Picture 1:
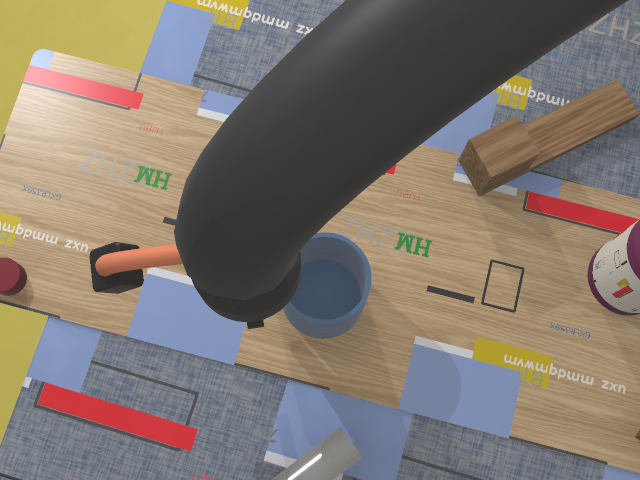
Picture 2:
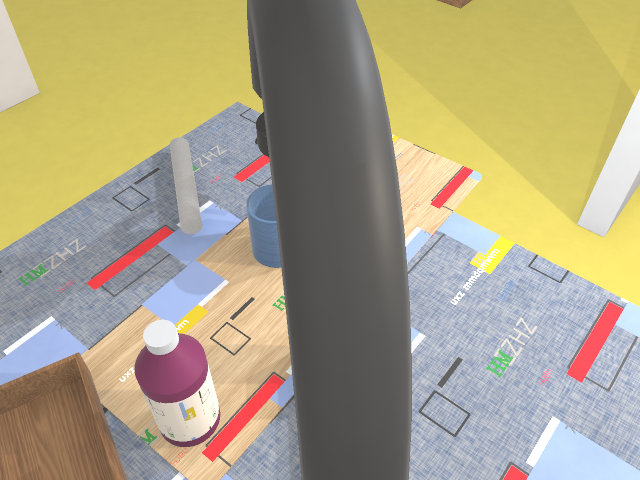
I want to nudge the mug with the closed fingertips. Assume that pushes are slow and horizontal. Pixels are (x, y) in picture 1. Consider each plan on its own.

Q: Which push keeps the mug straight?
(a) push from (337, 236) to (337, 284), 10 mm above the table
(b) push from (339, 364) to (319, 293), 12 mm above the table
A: (b)

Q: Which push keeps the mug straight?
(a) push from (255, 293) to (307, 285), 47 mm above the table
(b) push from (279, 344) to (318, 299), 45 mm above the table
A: (a)

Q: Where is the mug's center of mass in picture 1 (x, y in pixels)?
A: (318, 284)

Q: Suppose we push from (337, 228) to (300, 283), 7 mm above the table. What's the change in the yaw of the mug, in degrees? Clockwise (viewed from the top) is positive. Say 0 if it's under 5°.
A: -30

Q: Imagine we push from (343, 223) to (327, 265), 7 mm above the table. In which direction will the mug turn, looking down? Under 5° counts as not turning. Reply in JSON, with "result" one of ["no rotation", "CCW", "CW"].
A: {"result": "no rotation"}
